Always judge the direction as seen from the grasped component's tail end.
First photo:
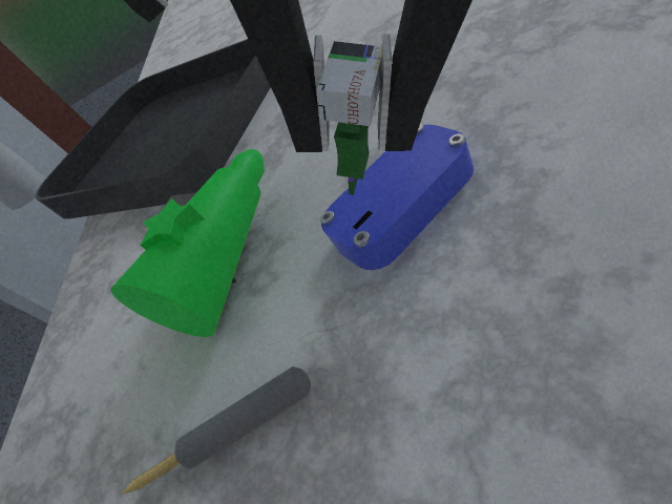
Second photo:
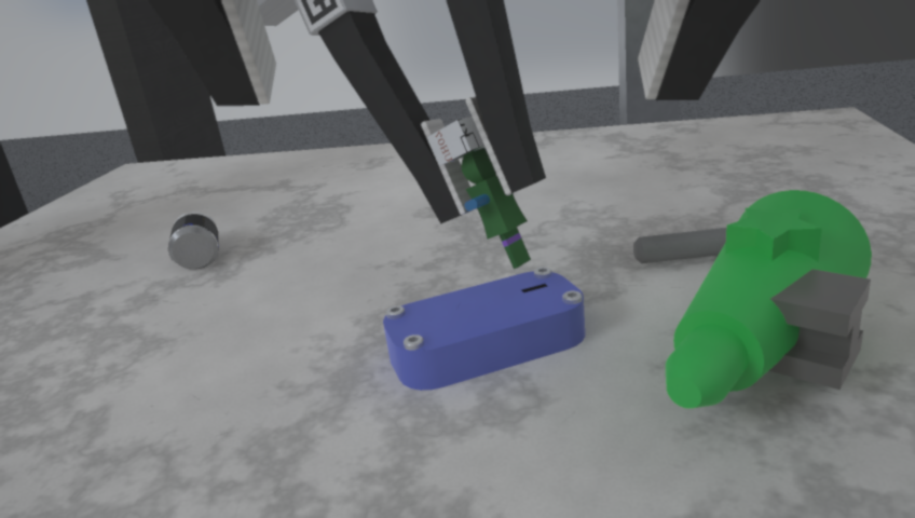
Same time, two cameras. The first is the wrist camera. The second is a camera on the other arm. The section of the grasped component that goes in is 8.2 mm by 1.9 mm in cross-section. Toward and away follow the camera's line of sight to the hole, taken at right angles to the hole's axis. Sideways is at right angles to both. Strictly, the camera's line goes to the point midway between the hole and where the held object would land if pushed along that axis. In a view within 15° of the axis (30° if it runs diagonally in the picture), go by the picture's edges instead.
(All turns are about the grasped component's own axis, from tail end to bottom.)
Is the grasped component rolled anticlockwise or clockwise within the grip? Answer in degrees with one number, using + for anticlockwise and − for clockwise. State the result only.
-12
